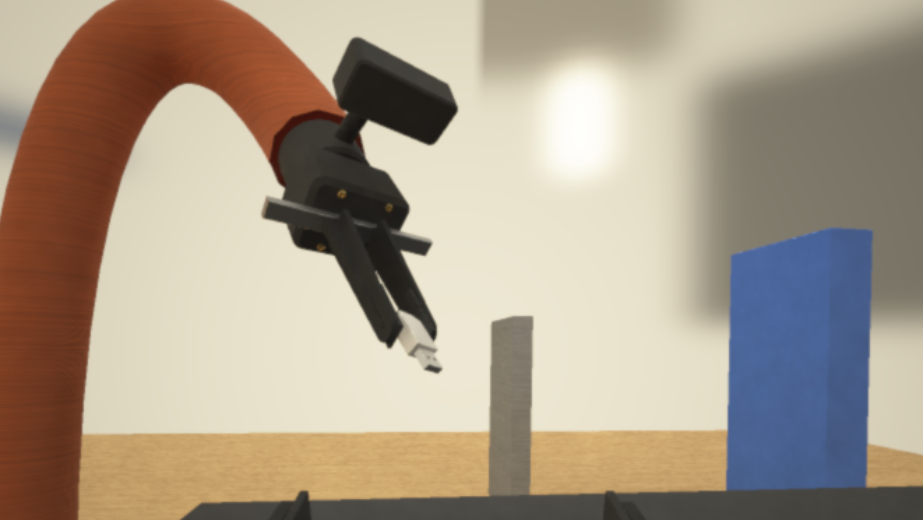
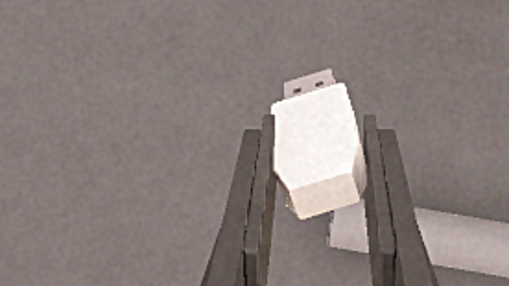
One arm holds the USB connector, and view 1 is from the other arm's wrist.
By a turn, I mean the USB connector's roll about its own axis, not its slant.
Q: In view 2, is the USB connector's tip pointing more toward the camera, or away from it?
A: away

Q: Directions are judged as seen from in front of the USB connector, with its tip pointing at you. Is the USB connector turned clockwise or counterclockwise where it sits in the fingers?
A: clockwise
